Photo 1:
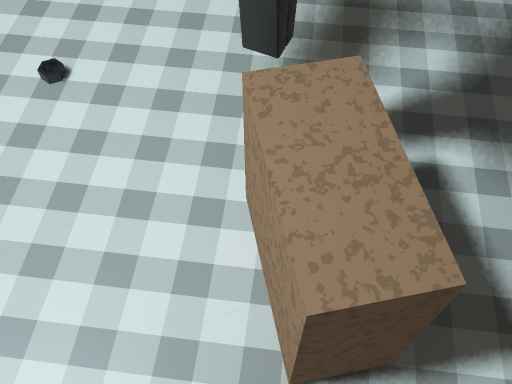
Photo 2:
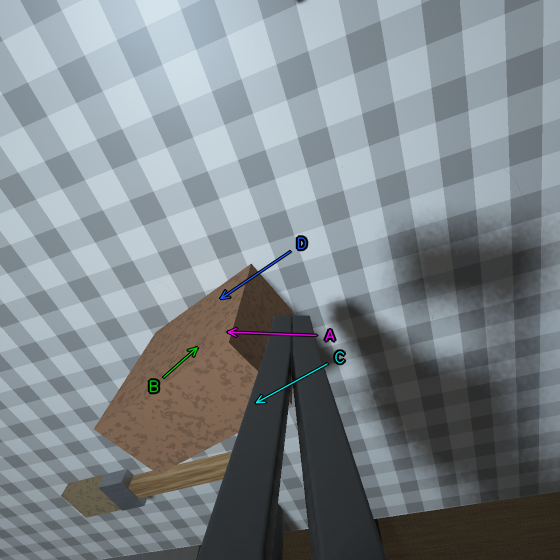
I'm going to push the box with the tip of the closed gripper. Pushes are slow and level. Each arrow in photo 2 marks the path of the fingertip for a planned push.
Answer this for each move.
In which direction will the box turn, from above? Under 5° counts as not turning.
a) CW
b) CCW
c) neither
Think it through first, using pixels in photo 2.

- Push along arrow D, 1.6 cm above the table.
Center of mass: [208, 360]
Path: [290, 251] to [221, 298]
Looking along the push, its line passes 2.0 cm right of the center of mass.
Pushing on the right turns it counterclockwise.
Answer: b
